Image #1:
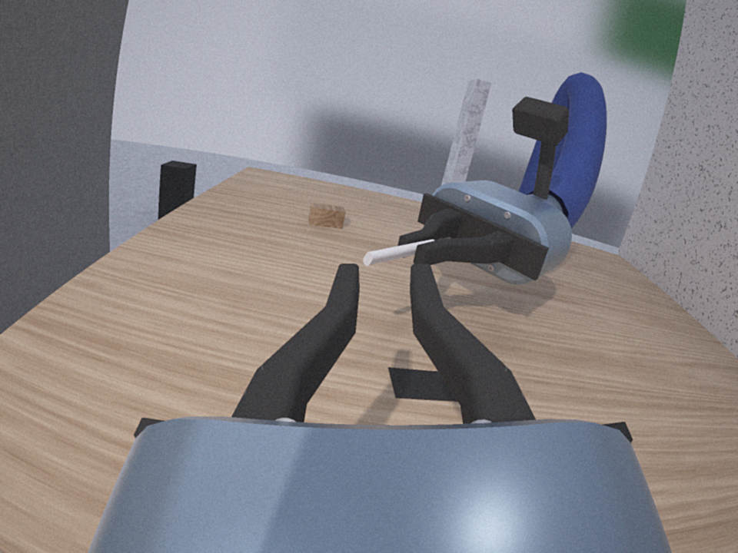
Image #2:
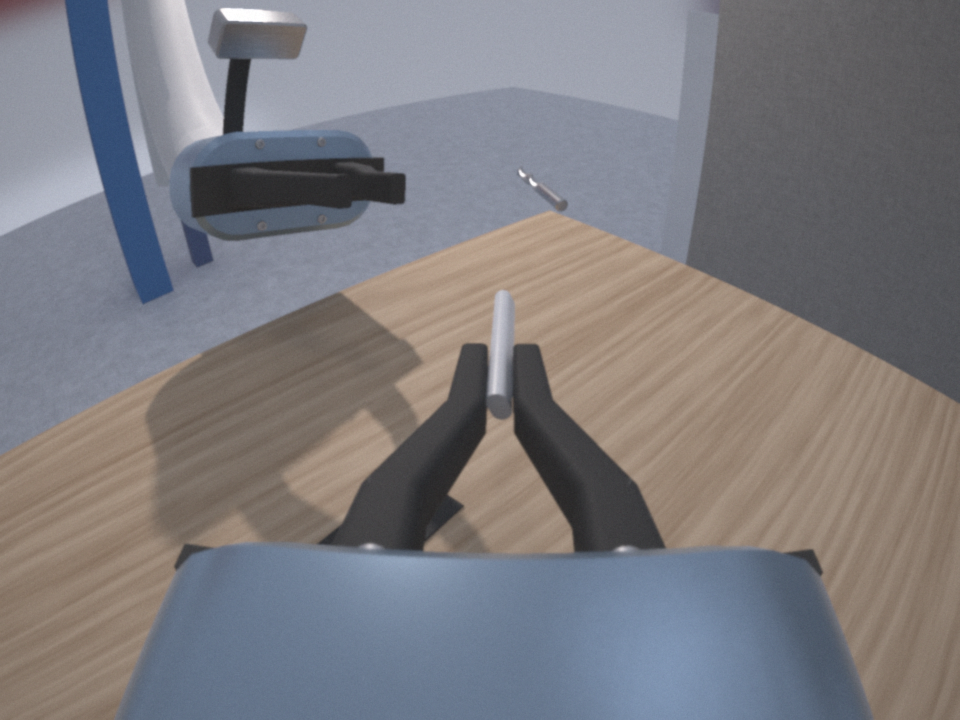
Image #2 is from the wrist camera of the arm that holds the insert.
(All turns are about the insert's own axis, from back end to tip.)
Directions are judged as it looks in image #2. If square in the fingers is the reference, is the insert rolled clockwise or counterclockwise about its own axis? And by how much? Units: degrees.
Counterclockwise, 24 deg
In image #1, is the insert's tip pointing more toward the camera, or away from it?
Toward
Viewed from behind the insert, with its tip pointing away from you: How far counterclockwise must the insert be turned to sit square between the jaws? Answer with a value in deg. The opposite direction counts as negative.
-24
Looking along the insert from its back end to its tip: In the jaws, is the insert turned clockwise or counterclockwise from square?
Counterclockwise
